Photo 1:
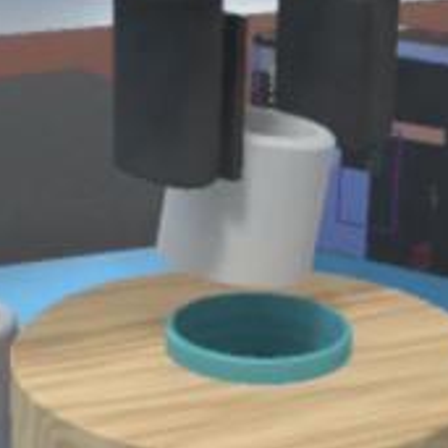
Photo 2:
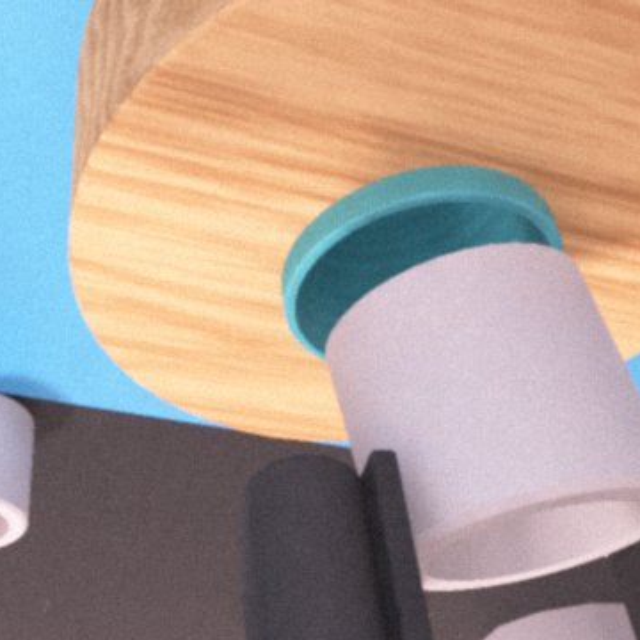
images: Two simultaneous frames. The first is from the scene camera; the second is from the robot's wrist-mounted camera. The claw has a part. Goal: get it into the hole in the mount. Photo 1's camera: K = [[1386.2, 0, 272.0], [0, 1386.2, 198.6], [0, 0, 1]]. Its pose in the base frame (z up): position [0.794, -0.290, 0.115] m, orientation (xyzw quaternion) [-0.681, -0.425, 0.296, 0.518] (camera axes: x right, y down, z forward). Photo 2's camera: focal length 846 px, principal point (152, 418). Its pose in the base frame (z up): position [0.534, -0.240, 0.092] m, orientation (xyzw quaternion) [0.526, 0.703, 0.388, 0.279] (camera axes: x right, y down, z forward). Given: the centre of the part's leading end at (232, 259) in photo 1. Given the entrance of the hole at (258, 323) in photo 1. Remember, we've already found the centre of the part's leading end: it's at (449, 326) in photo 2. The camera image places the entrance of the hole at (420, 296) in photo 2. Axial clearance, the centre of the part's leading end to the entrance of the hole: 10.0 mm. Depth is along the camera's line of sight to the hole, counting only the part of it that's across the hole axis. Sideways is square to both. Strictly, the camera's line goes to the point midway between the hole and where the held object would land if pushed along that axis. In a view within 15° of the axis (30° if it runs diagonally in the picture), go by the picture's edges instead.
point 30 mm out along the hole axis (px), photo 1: (265, 155)
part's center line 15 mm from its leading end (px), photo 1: (248, 176)
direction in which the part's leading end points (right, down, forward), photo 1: [-0.18, 0.95, 0.25]
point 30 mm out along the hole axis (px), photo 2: (476, 525)
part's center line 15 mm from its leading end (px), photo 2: (497, 452)
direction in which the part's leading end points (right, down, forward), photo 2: [-0.14, -0.87, 0.47]
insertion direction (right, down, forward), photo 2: [-0.02, -0.84, 0.54]
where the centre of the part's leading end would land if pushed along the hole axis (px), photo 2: (431, 257)
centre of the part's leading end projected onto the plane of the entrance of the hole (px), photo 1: (231, 313)
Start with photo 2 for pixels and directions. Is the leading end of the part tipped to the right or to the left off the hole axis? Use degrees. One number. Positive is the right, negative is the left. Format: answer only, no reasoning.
-5
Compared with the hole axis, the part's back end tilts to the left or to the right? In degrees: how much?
5 deg right
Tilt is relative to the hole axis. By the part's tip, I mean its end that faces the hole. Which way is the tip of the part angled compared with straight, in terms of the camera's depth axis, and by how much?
Toward the camera, 7°
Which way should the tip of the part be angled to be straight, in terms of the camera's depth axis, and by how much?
Away from the camera, 7°
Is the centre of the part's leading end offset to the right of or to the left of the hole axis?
right
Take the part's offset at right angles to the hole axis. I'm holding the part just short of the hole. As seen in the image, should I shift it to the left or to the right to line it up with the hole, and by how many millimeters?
To the left, 2.2 mm
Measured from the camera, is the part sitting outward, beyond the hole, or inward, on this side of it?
Inward
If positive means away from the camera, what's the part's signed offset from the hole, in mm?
-6.1 mm
